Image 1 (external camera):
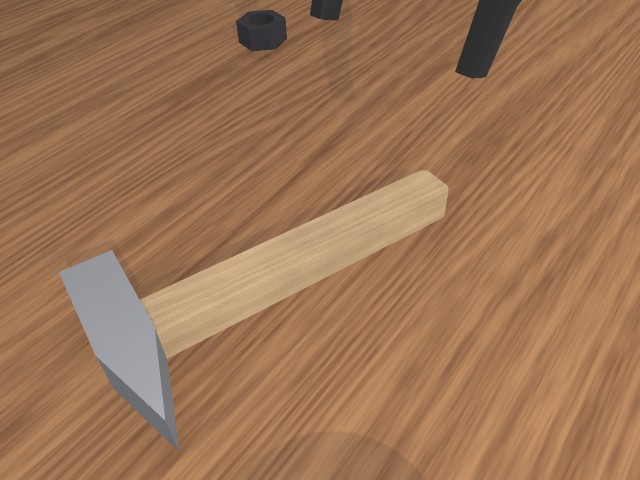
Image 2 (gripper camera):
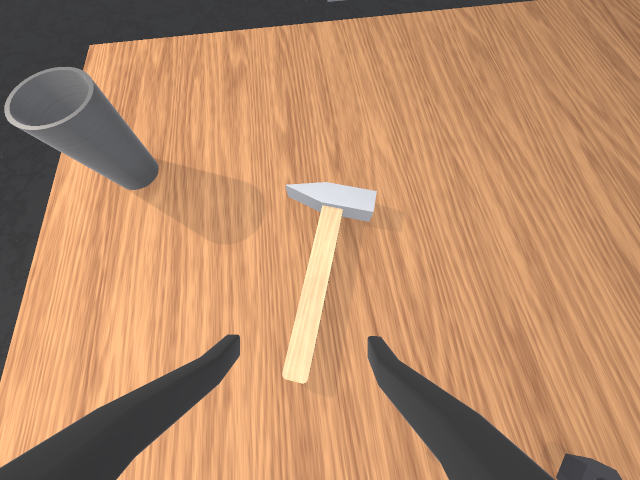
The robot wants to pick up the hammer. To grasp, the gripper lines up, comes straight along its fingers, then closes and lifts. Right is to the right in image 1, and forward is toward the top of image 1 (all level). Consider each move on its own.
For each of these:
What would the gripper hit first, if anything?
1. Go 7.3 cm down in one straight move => Nothing
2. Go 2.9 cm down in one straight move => Nothing
